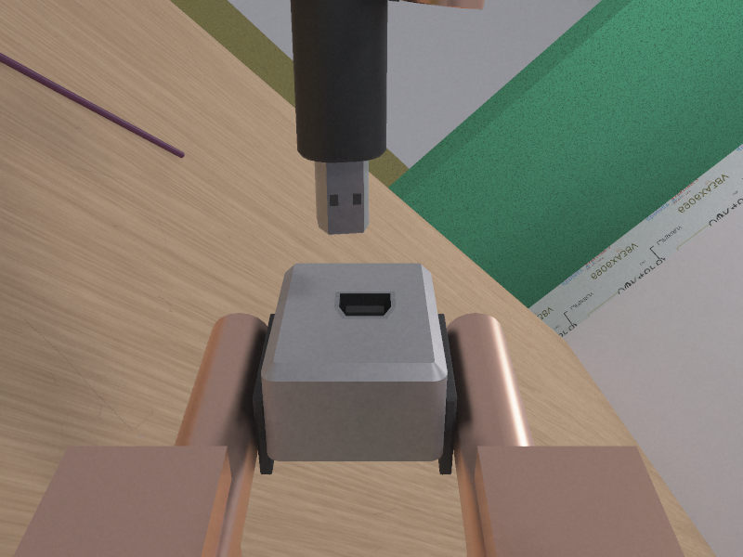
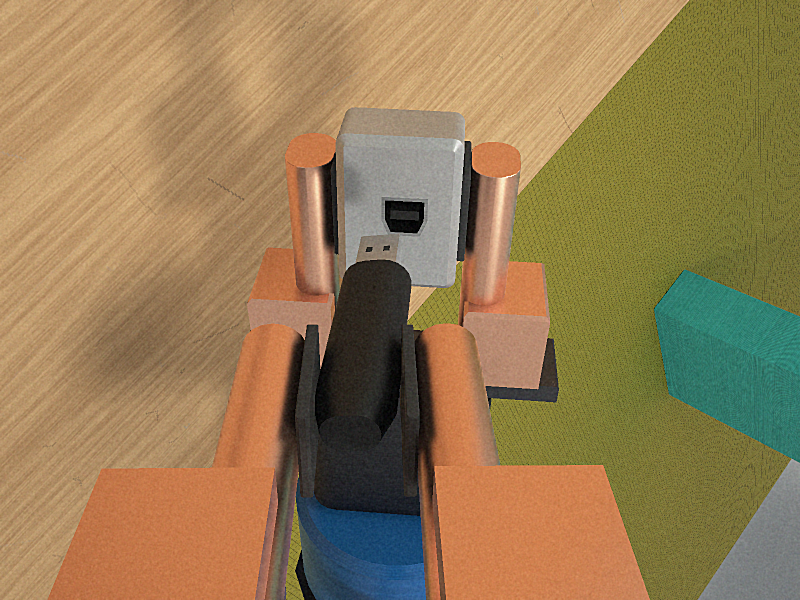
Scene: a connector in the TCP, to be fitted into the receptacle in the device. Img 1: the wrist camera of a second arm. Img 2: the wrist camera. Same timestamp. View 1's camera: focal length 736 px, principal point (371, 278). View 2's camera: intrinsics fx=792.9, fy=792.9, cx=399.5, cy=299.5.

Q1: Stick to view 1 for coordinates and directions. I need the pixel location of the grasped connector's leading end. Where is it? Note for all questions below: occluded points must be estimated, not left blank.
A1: (343, 225)

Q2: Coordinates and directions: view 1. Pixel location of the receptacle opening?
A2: (365, 304)

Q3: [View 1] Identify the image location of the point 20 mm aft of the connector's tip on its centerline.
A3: (341, 99)

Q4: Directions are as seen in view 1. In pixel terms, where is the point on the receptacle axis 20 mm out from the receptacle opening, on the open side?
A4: (364, 191)

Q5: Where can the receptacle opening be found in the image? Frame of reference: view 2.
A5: (404, 217)

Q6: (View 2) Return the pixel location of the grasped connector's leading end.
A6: (383, 249)

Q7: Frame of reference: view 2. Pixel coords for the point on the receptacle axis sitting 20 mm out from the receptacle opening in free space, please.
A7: (397, 265)

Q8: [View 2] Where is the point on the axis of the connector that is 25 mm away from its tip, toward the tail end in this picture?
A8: (370, 321)

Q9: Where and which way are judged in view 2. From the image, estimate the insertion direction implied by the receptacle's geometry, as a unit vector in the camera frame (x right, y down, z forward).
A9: [0.08, -0.58, 0.81]

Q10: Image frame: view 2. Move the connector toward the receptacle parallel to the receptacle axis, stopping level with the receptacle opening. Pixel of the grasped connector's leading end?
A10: (389, 215)

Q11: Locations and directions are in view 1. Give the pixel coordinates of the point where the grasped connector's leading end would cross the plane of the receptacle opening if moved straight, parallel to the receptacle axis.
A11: (344, 304)

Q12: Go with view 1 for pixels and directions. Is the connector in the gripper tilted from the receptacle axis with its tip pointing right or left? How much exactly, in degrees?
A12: 0°

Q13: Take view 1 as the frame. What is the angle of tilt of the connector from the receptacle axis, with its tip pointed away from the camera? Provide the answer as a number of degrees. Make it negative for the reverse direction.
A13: 0

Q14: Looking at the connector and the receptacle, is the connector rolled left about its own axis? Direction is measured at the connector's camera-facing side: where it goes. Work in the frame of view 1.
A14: No

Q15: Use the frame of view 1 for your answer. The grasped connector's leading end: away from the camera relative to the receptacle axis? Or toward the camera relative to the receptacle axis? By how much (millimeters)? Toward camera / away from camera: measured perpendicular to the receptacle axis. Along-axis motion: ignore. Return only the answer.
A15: 0.2 mm away

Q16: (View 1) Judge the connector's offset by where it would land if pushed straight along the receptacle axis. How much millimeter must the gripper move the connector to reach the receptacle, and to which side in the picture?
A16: 3.4 mm to the right
